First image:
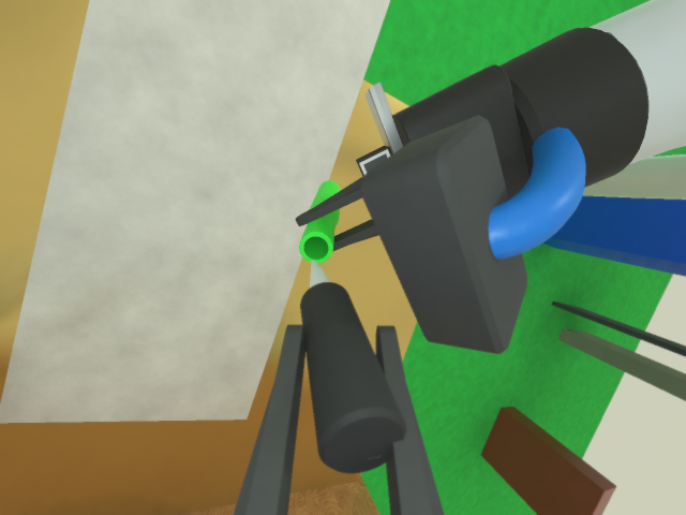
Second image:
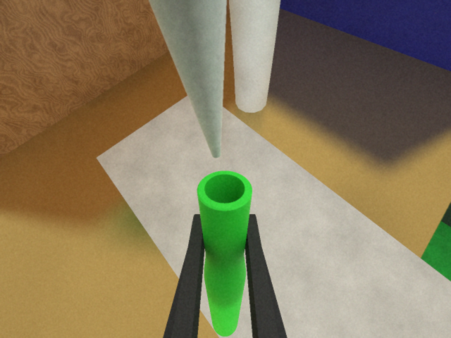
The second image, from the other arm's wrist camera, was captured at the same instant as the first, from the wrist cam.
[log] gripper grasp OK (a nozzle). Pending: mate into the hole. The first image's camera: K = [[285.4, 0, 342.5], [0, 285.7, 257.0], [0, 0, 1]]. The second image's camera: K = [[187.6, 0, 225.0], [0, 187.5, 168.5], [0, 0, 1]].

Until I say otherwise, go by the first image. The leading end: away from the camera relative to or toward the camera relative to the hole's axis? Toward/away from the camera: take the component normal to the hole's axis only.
Away
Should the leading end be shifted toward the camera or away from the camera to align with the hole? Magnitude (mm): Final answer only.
2.4 mm toward
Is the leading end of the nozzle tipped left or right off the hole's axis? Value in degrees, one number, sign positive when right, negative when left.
-11
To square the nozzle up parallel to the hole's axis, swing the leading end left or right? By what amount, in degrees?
11° right
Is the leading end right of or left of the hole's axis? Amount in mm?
0.5 mm right
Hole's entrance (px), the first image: [316, 248]
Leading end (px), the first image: [314, 262]
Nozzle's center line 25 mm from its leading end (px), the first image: [321, 289]
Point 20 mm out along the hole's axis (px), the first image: [311, 265]
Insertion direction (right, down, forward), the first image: [0.00, -0.39, 0.92]
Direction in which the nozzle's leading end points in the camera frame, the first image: [-0.20, -0.38, 0.90]
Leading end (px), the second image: [216, 154]
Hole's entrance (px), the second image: [224, 187]
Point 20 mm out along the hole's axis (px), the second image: [224, 125]
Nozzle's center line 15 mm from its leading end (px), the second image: [207, 102]
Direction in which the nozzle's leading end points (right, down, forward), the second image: [0.09, 0.64, 0.77]
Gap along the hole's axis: 11.1 mm
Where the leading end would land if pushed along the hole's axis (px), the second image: [217, 184]
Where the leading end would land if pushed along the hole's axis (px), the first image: [316, 252]
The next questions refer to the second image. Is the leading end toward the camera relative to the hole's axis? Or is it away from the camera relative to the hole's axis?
Away
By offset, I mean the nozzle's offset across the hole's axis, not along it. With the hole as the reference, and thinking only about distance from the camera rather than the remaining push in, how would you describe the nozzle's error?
Further from the camera than the target
